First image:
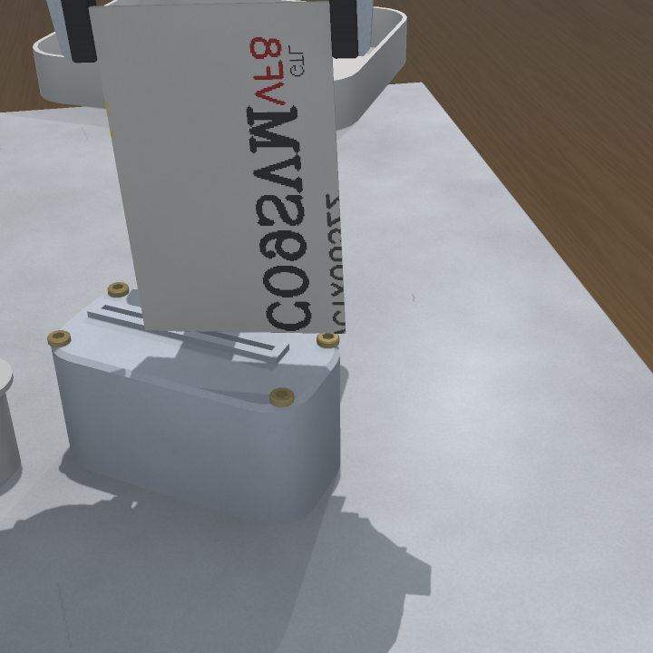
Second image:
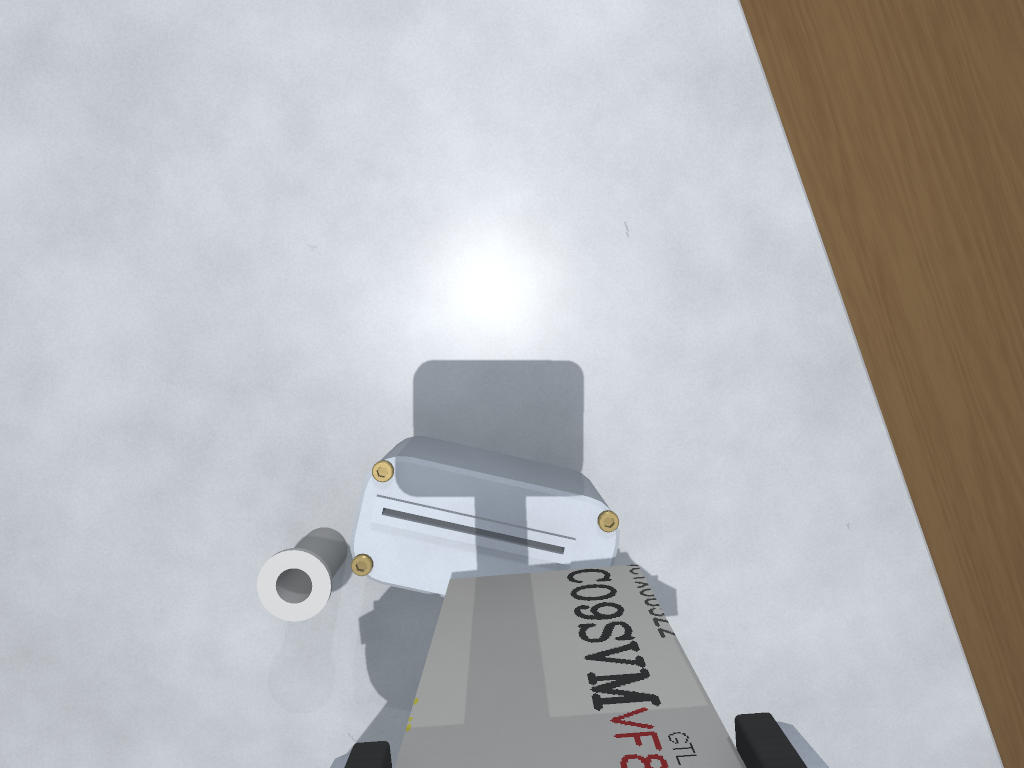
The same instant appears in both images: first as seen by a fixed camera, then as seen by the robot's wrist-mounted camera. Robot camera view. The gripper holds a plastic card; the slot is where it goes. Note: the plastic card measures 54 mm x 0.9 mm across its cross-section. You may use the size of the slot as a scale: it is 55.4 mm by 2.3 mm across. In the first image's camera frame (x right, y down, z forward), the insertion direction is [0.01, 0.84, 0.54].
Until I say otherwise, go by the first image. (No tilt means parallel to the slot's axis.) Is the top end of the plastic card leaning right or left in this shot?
Left.
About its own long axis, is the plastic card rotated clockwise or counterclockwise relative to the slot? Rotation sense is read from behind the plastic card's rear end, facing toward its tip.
counterclockwise
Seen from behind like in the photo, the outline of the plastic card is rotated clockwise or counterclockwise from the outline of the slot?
counterclockwise
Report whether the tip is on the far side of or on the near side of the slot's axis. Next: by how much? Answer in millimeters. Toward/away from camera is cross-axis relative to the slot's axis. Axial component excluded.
near side, 16 mm
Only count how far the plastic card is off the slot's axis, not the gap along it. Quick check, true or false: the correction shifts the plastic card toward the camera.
False
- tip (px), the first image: (244, 331)
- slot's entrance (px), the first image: (185, 326)
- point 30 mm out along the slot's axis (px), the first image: (175, 231)
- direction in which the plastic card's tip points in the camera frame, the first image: [0.05, 0.84, 0.54]
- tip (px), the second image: (543, 572)
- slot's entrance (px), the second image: (473, 531)
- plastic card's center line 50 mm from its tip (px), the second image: (554, 674)
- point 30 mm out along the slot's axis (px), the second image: (469, 570)
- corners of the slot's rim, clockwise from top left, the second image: (383, 507), (564, 547), (562, 554), (382, 514)
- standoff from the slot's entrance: 7 mm
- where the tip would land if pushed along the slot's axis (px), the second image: (541, 563)
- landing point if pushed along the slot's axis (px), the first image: (245, 353)
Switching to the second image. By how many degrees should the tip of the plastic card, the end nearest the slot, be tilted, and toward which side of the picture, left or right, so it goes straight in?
2° to the left
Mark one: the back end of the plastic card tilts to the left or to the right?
left
